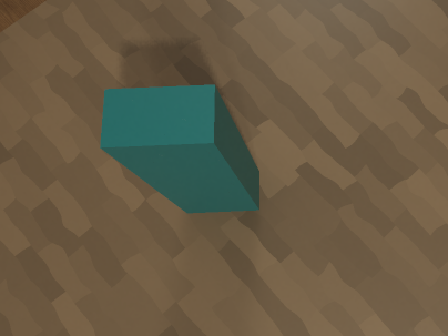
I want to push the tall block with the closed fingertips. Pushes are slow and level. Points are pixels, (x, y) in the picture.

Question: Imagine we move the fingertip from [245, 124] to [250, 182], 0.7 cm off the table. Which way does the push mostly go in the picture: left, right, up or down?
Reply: down

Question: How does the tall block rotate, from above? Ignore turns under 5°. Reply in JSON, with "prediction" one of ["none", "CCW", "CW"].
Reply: {"prediction": "CW"}
